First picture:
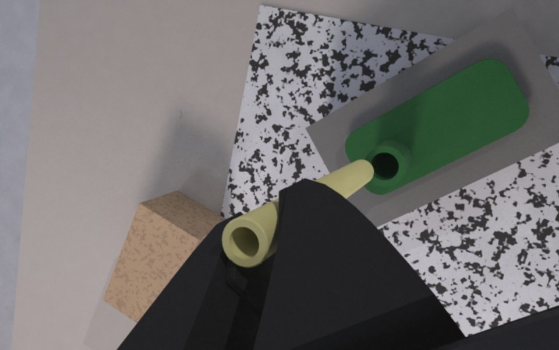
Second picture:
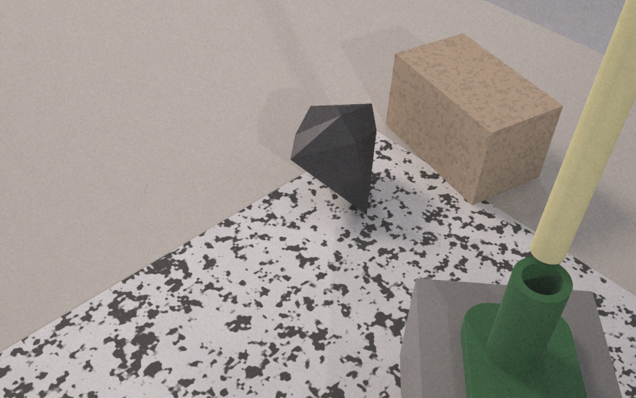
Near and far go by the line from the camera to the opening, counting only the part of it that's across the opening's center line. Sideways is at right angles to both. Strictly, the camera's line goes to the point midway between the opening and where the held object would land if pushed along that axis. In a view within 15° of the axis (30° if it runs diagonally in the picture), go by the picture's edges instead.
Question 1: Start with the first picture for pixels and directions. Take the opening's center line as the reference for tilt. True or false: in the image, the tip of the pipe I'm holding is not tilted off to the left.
True
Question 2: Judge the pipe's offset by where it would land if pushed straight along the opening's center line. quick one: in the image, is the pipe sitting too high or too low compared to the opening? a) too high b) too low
b
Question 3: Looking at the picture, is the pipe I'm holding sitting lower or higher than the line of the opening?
lower
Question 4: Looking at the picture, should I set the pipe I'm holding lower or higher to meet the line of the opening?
higher
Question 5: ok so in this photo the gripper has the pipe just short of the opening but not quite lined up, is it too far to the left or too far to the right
too far to the left
